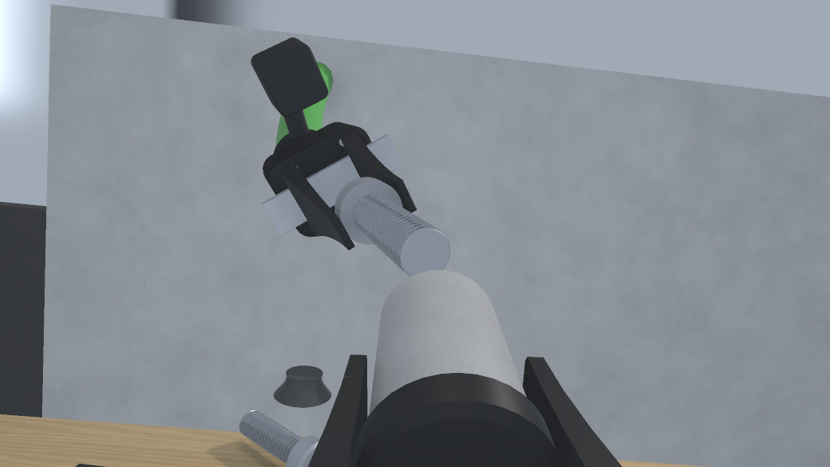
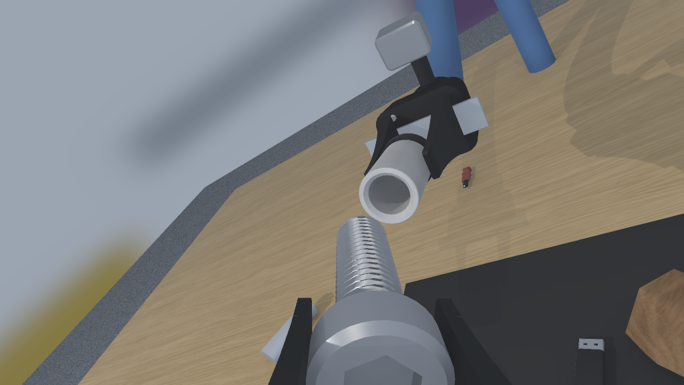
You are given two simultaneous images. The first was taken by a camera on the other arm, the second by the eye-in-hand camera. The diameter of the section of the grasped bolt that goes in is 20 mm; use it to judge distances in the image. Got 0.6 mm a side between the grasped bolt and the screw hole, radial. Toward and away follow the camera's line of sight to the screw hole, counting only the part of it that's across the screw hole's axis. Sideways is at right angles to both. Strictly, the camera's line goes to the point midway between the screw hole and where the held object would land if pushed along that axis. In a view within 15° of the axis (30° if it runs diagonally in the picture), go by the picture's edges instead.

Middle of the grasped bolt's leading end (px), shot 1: (426, 254)
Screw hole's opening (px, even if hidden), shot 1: (437, 322)
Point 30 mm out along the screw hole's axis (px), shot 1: (432, 279)
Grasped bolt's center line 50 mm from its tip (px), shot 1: (382, 221)
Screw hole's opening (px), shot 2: (388, 196)
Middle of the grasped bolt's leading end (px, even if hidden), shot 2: (361, 238)
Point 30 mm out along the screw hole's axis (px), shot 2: (372, 225)
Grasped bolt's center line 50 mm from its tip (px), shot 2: (370, 310)
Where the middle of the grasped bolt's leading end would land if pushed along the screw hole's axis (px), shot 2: (388, 191)
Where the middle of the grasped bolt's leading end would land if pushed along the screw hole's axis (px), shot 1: (432, 314)

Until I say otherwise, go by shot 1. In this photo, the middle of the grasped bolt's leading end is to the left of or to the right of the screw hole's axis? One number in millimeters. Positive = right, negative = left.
-1.0

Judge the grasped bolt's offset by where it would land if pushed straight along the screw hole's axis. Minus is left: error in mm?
-1.0 mm

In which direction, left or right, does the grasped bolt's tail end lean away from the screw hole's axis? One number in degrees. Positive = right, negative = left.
-20.9

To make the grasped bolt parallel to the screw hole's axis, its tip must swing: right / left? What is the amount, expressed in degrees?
Left, 20.9°

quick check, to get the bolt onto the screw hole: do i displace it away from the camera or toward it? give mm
away from the camera, 2.7 mm

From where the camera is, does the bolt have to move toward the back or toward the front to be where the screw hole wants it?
back
